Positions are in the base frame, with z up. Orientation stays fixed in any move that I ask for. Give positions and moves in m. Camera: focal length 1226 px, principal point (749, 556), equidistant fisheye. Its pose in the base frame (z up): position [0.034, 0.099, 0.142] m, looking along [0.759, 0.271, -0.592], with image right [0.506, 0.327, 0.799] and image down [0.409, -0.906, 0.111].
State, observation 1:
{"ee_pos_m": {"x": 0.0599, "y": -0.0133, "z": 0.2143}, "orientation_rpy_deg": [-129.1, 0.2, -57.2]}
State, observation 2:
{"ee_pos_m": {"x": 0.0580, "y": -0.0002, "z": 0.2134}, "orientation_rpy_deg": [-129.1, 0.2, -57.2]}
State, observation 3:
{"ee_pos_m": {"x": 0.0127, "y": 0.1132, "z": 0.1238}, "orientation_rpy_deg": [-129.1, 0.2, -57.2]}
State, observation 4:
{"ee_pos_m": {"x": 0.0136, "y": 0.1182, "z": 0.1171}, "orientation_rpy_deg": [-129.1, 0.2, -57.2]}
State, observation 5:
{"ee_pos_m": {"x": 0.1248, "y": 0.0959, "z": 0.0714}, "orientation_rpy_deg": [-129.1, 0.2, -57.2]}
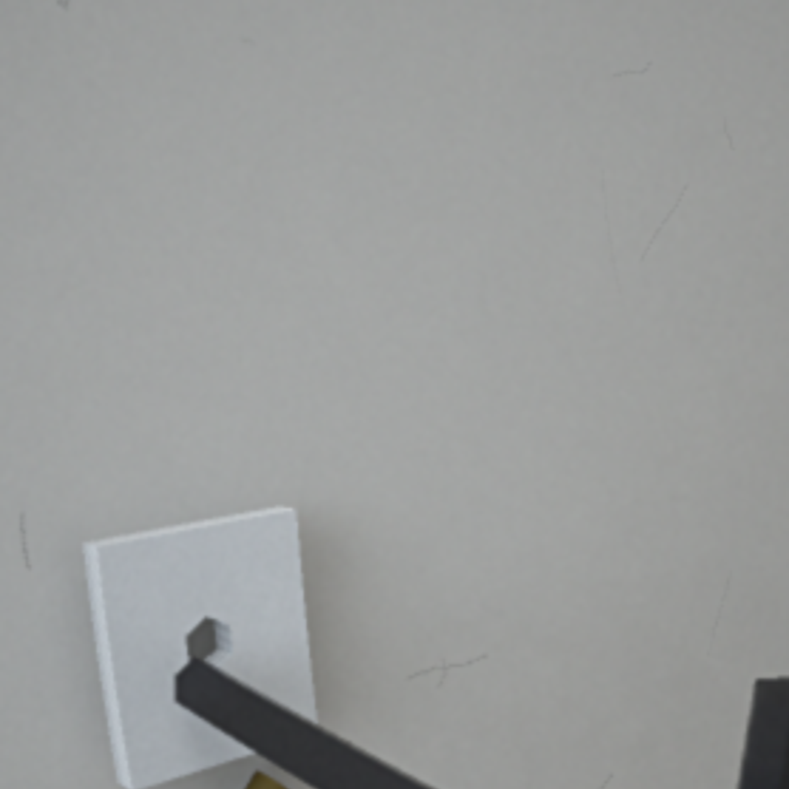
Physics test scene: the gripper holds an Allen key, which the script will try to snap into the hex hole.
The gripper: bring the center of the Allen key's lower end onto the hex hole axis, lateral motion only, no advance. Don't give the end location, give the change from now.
{"x": 0.0020, "y": 0.0050, "z": 0.0000}

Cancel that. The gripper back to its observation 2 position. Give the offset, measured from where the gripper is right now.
{"x": -0.0668, "y": -0.0961, "z": 0.1420}
